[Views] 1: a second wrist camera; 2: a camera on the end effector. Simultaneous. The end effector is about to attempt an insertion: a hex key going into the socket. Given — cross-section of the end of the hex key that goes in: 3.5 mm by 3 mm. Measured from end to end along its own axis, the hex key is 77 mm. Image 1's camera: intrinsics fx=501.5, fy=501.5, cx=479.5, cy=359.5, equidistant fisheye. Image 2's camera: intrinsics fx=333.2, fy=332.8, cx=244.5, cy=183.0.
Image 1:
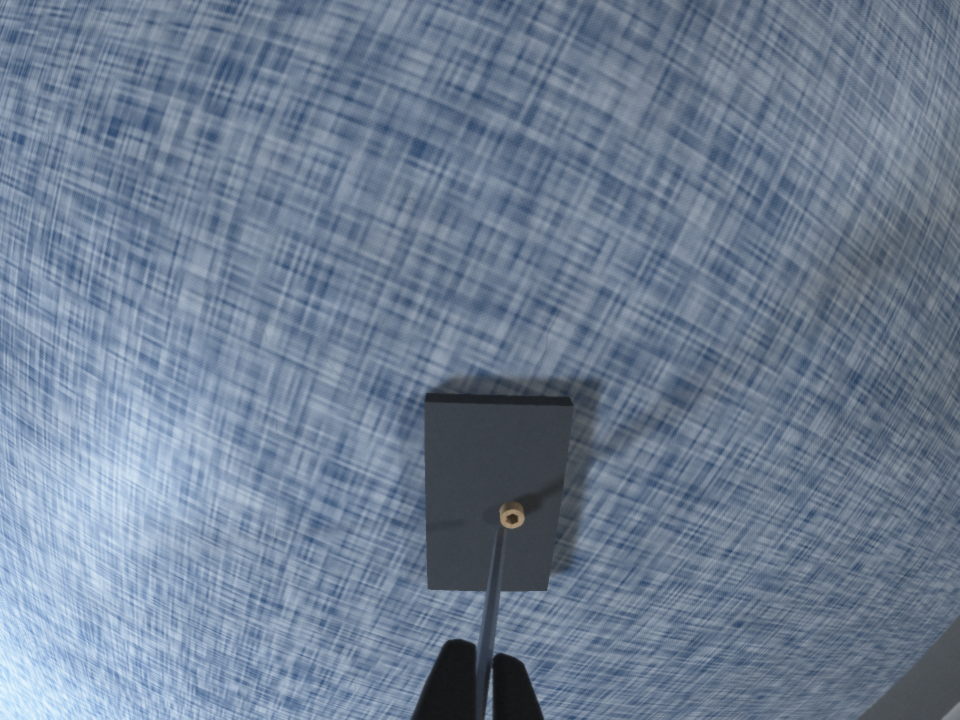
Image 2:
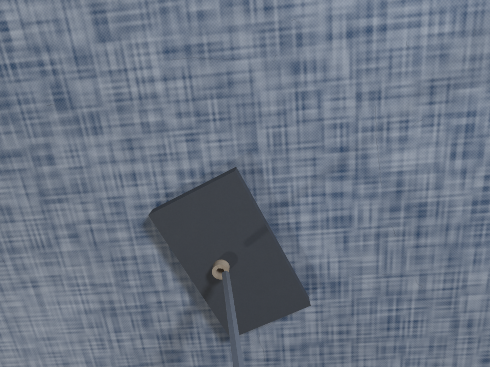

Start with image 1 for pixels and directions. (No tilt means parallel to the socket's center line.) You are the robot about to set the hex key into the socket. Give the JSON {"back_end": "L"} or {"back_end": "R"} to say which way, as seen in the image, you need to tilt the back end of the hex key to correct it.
{"back_end": "R"}
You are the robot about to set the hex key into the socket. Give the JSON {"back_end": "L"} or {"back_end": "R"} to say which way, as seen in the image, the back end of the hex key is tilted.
{"back_end": "L"}
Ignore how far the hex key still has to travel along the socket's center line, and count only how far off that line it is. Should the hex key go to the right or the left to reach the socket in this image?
The right
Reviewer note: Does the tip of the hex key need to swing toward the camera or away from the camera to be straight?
The tip needs to swing 8° toward the camera.
